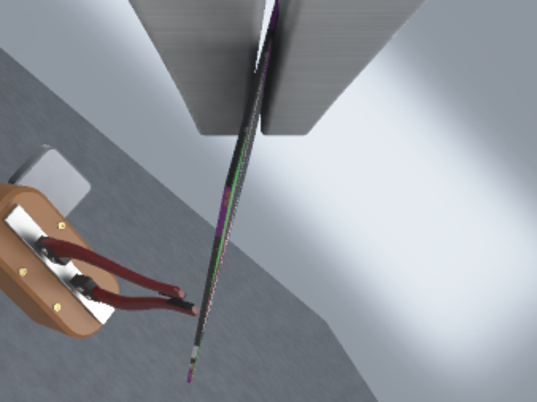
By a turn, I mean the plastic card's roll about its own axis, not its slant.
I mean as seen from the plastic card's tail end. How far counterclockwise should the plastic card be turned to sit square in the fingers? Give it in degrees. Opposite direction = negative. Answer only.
15
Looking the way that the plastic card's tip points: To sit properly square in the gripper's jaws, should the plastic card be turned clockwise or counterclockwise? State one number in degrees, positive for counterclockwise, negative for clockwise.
15
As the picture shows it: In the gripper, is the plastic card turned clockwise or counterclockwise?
clockwise
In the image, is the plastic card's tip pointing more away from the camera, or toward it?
away
